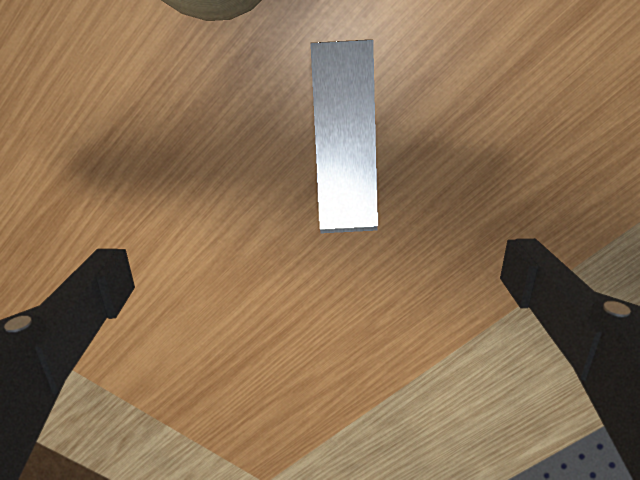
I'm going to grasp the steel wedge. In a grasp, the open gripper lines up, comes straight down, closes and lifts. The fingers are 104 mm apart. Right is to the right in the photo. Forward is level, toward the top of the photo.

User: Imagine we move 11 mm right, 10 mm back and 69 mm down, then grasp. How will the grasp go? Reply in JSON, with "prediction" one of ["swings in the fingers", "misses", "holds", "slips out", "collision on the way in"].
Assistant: {"prediction": "holds"}

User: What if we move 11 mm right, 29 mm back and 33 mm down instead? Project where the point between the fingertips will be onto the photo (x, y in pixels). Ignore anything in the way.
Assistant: (345, 284)

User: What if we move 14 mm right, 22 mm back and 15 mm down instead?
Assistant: (357, 296)

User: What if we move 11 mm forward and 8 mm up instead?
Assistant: (317, 241)

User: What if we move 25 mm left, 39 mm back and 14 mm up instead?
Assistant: (231, 405)
